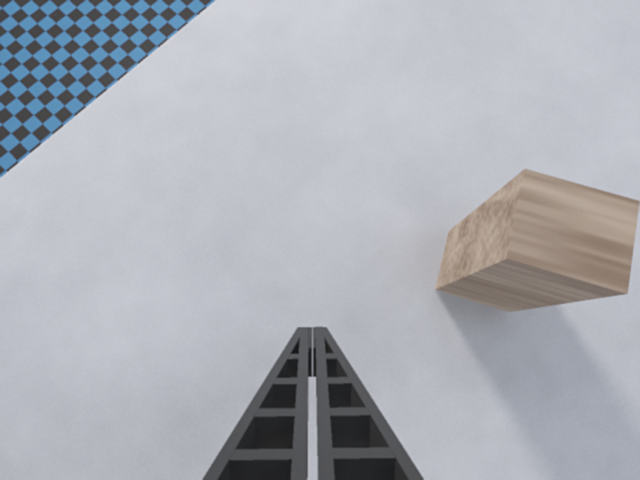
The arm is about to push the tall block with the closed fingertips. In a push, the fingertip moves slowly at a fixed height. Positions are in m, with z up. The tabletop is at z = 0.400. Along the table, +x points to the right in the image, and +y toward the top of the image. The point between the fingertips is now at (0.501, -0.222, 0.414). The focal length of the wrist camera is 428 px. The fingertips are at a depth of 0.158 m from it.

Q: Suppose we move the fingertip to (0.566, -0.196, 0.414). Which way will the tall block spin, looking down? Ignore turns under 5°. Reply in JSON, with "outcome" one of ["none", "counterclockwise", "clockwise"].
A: {"outcome": "none"}

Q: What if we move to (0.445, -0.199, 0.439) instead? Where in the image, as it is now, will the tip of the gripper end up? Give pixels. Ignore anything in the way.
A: (140, 268)
